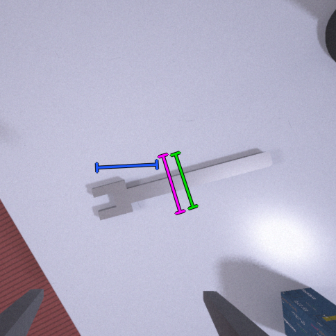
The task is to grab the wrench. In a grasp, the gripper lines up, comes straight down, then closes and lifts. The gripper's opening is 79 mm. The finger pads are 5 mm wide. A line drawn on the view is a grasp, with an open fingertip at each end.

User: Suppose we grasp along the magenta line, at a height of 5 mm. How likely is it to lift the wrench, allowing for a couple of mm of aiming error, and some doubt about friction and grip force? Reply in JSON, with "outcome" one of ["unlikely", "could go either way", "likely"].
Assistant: {"outcome": "likely"}
